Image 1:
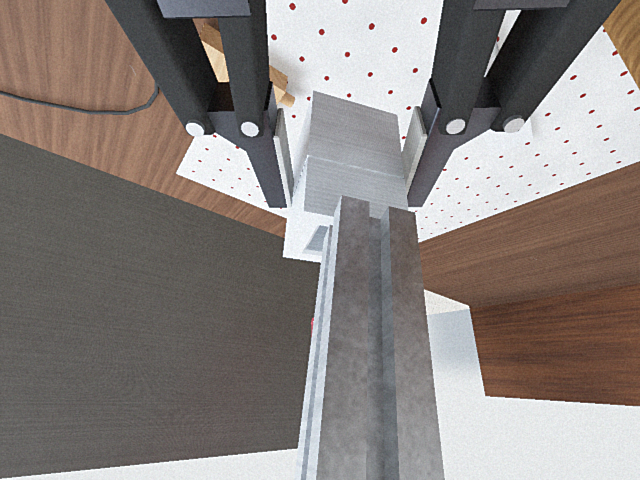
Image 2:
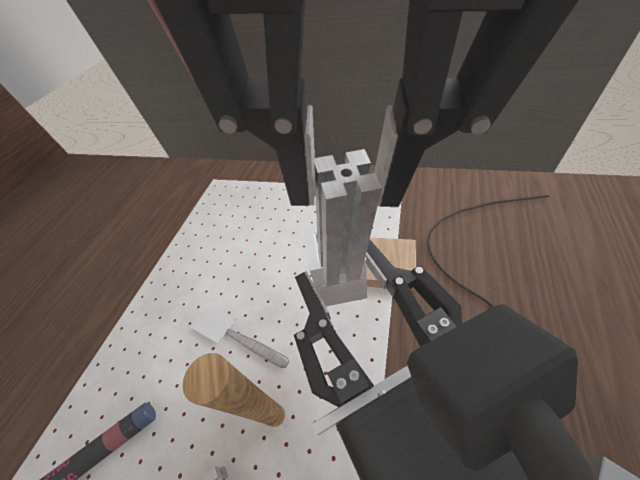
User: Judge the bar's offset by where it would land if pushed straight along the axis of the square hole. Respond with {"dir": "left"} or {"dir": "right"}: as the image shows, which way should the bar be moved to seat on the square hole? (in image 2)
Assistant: {"dir": "left"}
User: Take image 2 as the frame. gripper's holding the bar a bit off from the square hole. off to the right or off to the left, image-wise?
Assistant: to the right
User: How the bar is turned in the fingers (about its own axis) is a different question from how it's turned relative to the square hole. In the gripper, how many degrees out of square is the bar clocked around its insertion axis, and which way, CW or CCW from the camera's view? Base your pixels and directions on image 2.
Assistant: 15° CCW
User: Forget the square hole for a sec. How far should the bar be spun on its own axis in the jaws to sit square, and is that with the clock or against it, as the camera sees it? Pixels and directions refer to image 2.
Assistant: 15 degrees with the clock
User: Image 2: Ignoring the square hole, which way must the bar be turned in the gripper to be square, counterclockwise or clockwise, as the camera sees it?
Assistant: It must be turned clockwise in the gripper.
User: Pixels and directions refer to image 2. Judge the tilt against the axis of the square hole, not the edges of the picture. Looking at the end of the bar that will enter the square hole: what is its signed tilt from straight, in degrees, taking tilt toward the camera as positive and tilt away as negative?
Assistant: -7°
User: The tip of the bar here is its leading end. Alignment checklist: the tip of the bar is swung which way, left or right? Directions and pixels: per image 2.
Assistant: left
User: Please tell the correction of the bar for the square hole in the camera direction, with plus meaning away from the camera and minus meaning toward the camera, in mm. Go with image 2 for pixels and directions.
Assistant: +22.3 mm
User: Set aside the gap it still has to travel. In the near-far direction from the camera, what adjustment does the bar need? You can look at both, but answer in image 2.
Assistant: Move it farther from the camera.
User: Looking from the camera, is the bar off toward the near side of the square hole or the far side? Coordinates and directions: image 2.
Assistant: Near side
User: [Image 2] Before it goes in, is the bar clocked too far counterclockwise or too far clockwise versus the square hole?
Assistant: counterclockwise
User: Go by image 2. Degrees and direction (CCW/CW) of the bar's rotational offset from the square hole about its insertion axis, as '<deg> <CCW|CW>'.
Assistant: 4 CCW
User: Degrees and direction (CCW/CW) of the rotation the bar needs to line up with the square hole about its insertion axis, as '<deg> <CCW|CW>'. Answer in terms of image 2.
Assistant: 4 CW
